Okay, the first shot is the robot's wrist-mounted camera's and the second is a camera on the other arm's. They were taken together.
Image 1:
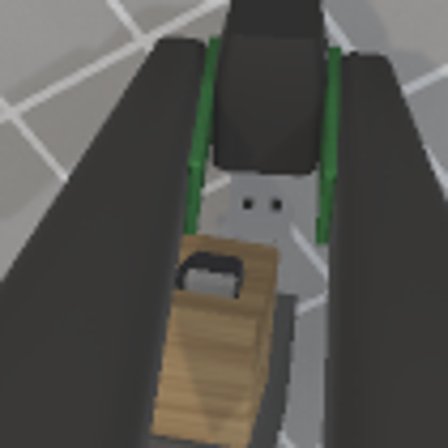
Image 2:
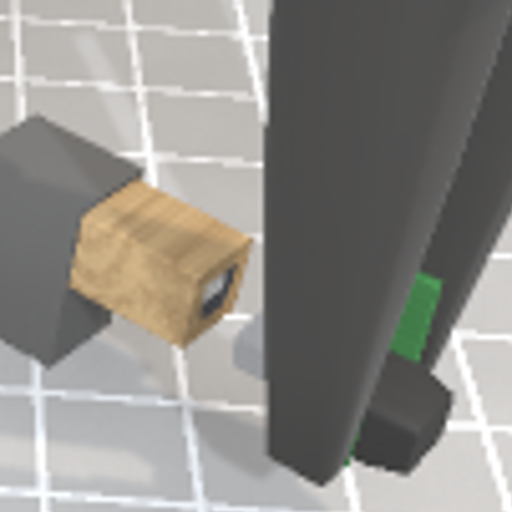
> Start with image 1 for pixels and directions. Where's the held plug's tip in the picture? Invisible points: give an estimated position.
(261, 222)
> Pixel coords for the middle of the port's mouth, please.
(211, 273)
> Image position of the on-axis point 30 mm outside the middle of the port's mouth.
(225, 80)
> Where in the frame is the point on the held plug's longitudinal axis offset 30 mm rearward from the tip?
(275, 21)
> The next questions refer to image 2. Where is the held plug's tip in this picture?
(246, 339)
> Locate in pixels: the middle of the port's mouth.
(217, 293)
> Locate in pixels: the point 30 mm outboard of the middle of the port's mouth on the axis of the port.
(386, 384)
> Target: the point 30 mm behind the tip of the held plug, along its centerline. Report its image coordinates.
(423, 431)
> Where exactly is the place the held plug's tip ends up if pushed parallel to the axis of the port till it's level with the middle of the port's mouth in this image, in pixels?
(195, 311)
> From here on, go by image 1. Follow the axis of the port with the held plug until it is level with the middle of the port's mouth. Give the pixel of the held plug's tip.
(256, 279)
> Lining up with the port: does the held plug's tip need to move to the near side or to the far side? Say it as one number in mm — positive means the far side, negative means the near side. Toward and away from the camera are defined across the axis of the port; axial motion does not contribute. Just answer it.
0.7
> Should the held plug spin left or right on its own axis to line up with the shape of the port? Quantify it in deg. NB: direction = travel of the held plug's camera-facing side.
Left, 8 deg
